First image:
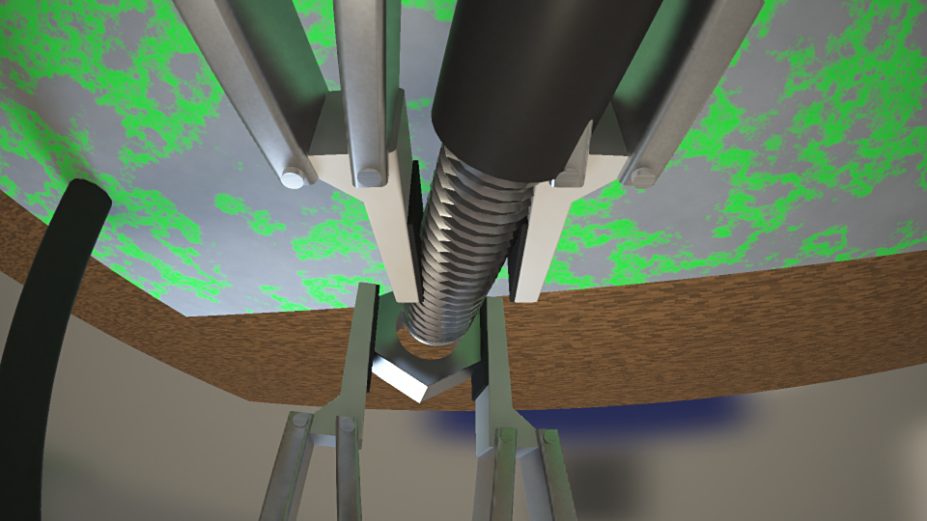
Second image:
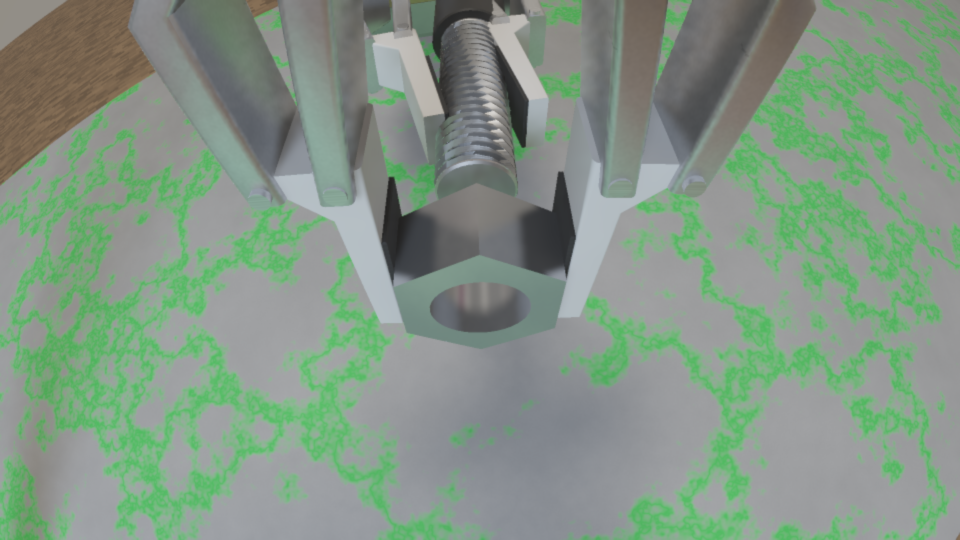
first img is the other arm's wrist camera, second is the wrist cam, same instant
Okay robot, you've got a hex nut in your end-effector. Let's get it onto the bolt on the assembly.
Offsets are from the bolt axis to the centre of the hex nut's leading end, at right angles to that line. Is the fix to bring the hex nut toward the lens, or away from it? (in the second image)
Toward the lens, 2 mm.
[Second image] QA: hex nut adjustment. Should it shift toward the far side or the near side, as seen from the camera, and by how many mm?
Near side, 2 mm
